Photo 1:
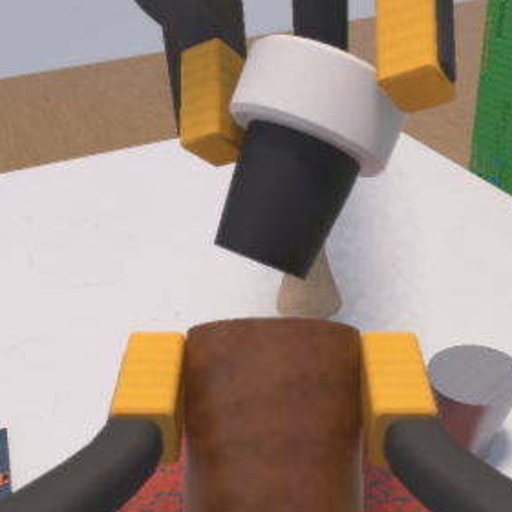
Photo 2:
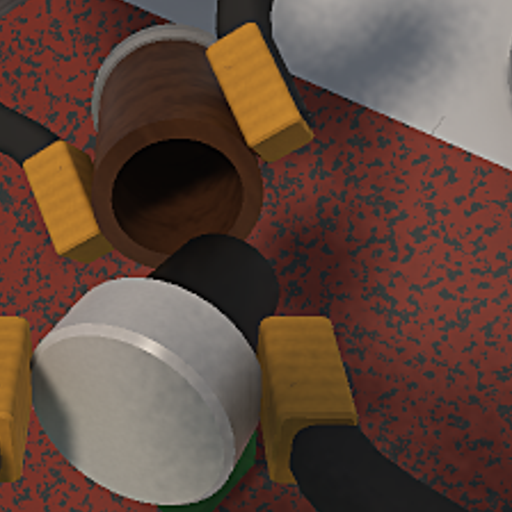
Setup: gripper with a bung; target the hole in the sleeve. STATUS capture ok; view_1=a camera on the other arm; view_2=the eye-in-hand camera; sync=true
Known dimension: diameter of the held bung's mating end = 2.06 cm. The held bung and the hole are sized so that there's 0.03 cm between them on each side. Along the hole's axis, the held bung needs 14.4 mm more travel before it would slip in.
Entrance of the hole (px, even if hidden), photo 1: [273, 334]
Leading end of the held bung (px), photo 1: [259, 262]
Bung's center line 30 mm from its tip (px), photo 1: [323, 98]
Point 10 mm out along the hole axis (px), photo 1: [272, 273]
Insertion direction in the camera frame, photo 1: [0.00, 0.99, -0.14]
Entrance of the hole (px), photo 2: [177, 199]
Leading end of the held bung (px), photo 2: [224, 283]
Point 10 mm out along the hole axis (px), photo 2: [179, 232]
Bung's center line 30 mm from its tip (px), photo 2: [137, 404]
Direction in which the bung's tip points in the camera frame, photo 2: [0.45, -0.57, 0.69]
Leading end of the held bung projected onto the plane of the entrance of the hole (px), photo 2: [218, 233]
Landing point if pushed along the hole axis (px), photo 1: [259, 343]
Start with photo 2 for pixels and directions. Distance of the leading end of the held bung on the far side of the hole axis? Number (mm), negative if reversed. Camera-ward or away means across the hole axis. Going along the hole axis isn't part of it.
7
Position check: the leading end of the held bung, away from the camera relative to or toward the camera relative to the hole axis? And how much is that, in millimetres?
Away, 7 mm
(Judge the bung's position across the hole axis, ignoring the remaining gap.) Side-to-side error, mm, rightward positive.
6 mm
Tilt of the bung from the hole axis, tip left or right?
Right
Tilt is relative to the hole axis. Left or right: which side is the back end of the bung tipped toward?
Left
